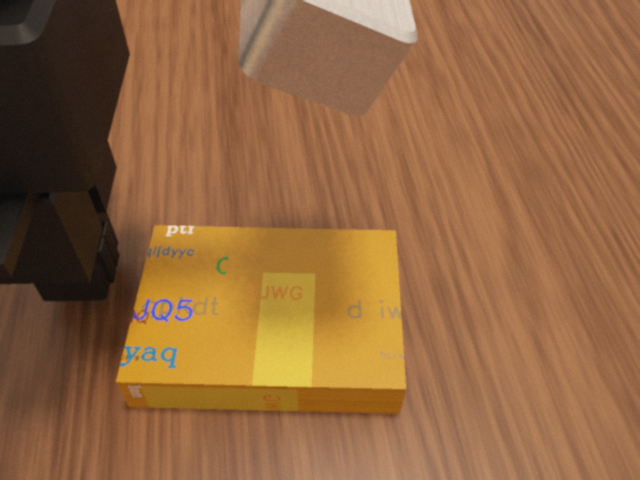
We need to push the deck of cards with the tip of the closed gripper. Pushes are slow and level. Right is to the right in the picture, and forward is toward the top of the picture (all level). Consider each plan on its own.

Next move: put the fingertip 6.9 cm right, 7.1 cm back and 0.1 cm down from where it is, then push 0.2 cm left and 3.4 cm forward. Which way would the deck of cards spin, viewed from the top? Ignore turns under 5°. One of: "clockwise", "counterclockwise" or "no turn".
no turn

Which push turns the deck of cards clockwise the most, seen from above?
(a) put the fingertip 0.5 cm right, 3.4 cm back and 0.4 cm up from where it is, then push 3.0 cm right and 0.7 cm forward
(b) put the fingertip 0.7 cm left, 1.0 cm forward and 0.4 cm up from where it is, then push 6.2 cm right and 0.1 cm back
(b)

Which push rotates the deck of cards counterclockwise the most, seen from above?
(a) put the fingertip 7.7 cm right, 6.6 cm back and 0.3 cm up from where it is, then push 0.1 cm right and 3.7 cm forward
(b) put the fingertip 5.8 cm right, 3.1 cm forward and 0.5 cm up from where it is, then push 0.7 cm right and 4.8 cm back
(a)

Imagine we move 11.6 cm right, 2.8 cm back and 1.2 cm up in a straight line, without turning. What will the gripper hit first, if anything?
The deck of cards

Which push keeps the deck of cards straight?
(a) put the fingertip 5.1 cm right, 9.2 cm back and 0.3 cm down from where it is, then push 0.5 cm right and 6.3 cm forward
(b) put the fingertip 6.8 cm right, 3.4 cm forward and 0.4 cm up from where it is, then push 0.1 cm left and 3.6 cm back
(b)

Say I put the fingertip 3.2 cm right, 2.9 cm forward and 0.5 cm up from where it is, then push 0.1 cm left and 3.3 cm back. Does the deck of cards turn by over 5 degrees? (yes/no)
yes

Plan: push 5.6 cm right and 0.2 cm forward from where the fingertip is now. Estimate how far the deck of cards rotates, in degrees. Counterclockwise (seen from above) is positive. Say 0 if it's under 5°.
-20

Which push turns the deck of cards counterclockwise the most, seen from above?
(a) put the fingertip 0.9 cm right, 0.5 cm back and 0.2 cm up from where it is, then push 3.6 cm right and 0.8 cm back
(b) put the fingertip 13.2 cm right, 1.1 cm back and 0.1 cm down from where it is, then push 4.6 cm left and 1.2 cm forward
(b)

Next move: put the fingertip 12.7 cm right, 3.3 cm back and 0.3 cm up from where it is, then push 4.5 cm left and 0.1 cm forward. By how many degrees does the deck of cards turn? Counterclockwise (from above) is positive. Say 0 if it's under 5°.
-11

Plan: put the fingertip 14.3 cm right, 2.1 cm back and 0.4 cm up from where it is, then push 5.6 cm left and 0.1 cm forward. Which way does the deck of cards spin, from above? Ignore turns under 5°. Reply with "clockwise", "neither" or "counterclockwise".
neither

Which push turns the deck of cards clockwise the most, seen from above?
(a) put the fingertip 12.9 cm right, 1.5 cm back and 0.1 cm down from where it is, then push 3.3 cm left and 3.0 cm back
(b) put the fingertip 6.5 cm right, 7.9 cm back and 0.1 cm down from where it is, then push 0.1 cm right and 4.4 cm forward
(a)
